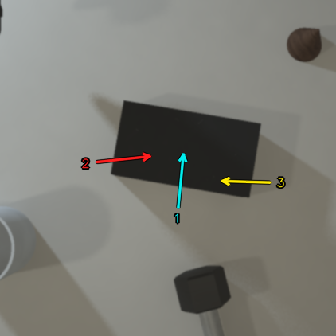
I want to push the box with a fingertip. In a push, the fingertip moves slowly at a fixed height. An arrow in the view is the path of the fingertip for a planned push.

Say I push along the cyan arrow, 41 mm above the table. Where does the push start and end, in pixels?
From [178, 207] to [183, 154]

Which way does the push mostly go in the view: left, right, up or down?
up

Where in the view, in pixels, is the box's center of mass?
[185, 150]

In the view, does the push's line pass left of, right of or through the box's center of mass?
Through it

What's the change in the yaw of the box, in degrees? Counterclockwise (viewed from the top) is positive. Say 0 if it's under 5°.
0
